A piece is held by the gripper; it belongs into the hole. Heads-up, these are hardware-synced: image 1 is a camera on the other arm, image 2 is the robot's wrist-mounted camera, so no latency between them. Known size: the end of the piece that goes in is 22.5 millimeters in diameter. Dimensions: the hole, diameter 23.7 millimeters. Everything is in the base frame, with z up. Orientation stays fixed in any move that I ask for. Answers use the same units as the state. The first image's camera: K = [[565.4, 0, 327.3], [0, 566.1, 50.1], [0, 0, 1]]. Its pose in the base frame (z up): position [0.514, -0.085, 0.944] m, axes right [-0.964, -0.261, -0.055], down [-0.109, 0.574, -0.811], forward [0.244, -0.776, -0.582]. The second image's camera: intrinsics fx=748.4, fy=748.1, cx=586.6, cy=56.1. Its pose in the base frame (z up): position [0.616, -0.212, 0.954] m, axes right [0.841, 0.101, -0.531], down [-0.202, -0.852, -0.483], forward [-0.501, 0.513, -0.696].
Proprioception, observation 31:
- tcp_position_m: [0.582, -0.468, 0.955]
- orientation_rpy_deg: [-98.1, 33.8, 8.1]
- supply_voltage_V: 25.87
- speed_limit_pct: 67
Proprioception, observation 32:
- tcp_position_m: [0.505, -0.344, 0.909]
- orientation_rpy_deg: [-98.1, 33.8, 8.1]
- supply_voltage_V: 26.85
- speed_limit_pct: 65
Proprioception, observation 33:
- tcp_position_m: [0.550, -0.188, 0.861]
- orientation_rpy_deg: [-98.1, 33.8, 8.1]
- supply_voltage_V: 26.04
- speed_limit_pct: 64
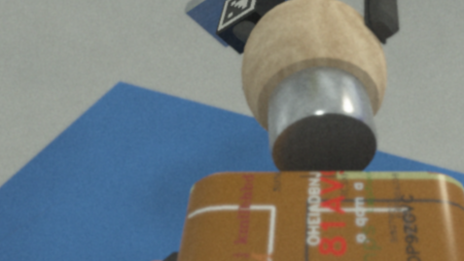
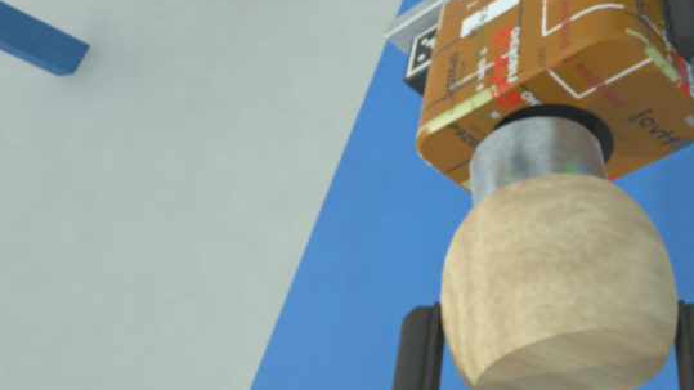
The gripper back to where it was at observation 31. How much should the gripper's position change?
[0.032, -0.280, 0.094]
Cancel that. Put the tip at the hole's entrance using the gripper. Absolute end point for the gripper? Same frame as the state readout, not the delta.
[0.545, -0.181, 0.851]
